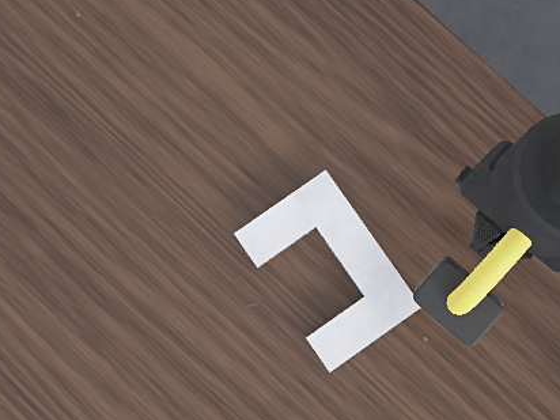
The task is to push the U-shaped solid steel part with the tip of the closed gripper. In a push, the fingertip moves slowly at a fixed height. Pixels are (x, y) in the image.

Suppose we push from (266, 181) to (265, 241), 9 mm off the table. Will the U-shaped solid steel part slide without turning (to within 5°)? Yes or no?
No
